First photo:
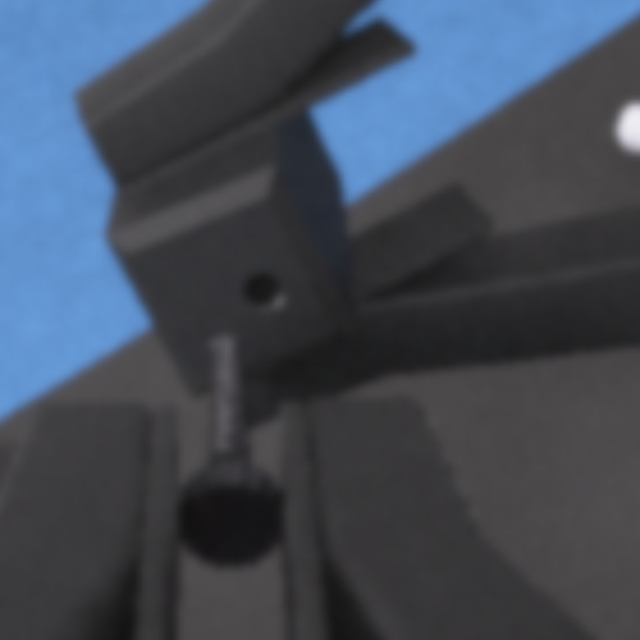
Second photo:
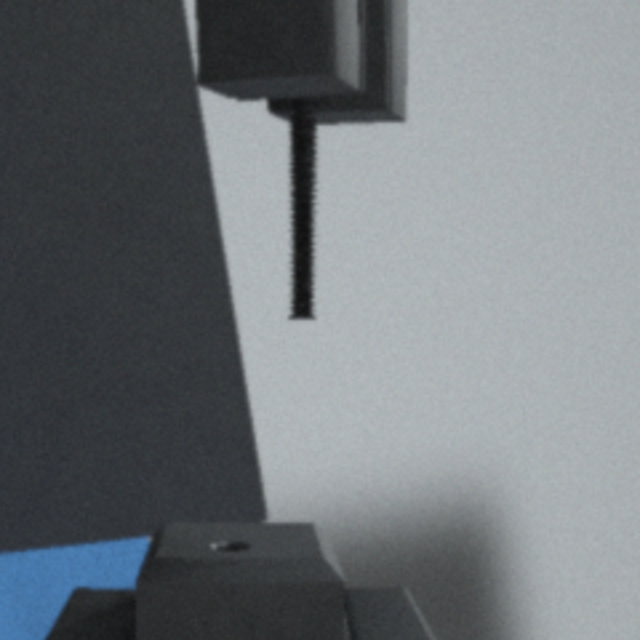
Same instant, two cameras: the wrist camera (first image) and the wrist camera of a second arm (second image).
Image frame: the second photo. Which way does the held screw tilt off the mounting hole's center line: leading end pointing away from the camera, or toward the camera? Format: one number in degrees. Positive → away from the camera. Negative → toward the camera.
2.3
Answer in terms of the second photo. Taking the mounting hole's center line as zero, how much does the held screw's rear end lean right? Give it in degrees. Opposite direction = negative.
0.3
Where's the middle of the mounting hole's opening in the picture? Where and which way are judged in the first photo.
(263, 291)
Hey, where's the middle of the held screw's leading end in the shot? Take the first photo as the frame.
(228, 350)
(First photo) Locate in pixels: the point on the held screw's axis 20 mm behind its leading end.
(230, 486)
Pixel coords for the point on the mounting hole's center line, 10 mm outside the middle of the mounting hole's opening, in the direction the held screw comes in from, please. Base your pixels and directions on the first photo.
(262, 343)
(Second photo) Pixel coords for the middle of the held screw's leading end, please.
(302, 319)
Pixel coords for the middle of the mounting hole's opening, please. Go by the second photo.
(231, 546)
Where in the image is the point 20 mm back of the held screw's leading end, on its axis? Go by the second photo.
(303, 113)
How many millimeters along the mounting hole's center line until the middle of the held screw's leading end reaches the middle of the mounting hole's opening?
22.5 mm
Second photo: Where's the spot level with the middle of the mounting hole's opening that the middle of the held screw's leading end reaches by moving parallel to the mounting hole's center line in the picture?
(300, 546)
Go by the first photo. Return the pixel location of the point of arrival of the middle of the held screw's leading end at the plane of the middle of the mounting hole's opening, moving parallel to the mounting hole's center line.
(234, 231)
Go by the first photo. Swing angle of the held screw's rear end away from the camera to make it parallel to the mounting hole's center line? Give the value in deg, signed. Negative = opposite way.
1.3
